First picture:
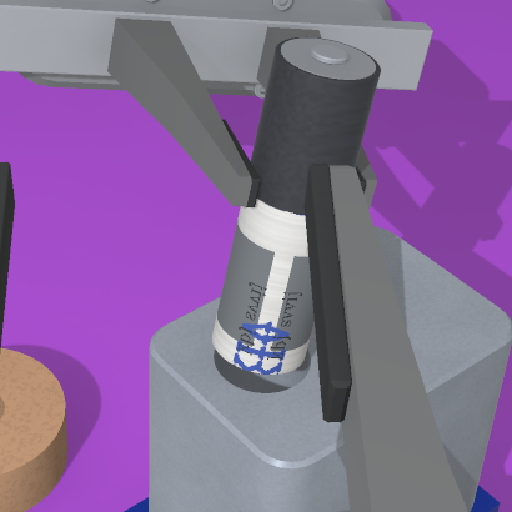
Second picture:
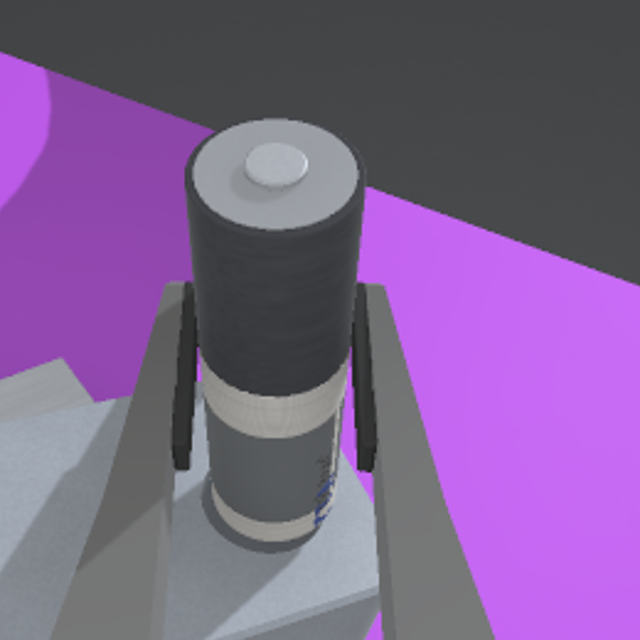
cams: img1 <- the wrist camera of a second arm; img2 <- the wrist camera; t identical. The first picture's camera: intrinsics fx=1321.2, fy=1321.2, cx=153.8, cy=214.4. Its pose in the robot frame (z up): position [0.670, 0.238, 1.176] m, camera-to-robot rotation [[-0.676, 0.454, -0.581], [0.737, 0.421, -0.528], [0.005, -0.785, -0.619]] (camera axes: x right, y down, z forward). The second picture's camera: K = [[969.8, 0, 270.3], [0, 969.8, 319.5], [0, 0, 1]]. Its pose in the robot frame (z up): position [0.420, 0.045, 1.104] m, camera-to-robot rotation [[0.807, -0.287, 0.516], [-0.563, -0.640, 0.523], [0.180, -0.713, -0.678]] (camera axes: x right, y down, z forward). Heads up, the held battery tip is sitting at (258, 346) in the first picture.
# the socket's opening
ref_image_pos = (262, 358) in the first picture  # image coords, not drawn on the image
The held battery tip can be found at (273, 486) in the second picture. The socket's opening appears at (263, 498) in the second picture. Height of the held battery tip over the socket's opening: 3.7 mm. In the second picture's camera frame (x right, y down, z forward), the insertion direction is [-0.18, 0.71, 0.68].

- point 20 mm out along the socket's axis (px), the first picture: (267, 290)
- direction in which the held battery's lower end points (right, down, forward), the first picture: [-0.16, 0.86, 0.49]
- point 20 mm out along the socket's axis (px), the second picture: (285, 424)
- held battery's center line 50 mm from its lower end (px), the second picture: (274, 288)
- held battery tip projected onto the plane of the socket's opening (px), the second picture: (269, 499)
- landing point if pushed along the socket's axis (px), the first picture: (257, 358)

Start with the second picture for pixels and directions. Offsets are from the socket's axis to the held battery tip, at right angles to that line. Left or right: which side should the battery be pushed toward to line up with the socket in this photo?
left

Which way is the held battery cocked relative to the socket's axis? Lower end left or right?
right

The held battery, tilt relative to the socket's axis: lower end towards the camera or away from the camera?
away

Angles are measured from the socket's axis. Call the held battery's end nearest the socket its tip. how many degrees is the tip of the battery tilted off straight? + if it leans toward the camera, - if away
-8.4°

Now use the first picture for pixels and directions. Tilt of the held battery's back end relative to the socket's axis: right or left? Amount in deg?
right, 7.7 degrees

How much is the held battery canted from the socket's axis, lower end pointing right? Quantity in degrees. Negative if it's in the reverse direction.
-7.7
